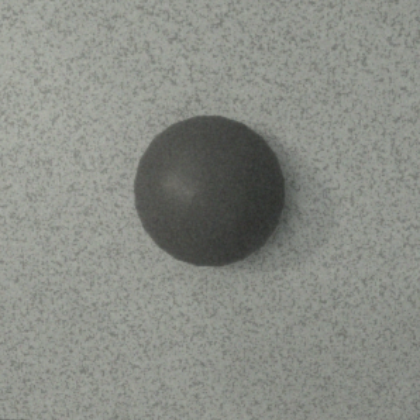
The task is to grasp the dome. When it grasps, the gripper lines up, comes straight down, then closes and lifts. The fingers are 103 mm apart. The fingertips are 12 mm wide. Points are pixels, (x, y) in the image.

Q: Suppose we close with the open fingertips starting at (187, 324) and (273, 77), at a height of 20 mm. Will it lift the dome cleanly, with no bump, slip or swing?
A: No.
